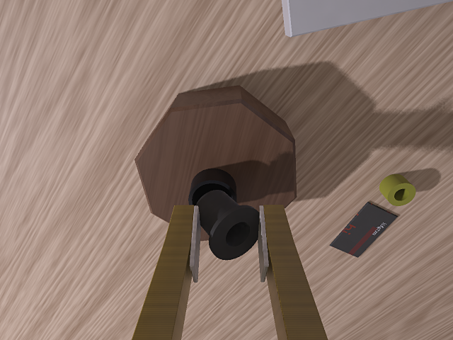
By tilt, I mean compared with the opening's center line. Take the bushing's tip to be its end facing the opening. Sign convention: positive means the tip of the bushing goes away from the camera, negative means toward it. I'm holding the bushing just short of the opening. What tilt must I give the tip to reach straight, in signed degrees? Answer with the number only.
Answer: -4
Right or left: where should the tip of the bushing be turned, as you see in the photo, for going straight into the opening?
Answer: right
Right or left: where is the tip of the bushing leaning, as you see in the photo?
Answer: left
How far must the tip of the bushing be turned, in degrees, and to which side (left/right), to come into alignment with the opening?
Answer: 31 degrees, right
